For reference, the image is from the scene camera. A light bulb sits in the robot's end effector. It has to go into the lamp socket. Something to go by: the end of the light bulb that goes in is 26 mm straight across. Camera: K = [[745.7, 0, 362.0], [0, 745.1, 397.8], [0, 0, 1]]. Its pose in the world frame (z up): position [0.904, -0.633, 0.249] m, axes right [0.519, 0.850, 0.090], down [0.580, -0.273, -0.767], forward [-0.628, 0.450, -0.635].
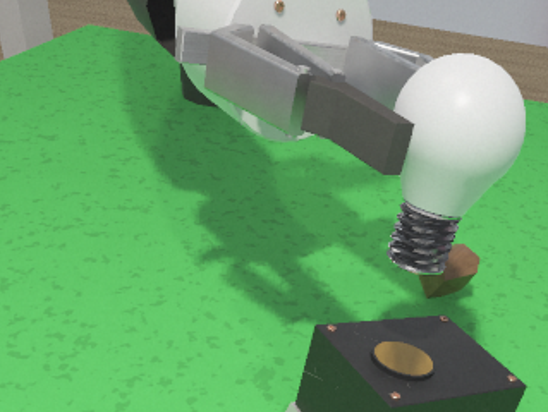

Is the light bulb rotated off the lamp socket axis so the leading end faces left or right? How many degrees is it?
0°
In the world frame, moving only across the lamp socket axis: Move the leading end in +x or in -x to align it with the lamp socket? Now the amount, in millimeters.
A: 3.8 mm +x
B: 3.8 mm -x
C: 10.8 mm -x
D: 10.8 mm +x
D
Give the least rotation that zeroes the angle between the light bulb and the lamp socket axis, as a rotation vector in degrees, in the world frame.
[1, 2, 0]
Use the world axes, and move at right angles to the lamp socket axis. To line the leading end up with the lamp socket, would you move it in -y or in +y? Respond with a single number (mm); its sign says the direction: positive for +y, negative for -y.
+1.2
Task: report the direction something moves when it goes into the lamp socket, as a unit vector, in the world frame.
[0.00, -0.19, -0.98]
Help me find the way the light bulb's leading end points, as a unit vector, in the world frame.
[0.03, -0.22, -0.98]
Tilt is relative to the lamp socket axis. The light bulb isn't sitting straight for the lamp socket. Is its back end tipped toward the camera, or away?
Away
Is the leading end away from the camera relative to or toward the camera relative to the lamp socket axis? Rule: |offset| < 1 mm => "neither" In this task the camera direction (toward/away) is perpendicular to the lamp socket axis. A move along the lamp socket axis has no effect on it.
away
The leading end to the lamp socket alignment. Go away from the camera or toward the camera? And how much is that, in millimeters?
7.0 mm toward
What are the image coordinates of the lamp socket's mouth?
(403,357)
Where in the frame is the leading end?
(414,263)
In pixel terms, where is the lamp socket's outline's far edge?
(408,344)
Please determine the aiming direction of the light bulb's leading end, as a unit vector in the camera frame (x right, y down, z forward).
[-0.26, 0.82, 0.51]
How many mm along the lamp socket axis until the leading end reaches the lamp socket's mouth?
40.4 mm
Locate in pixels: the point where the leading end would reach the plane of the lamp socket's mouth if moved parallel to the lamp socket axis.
(388,344)
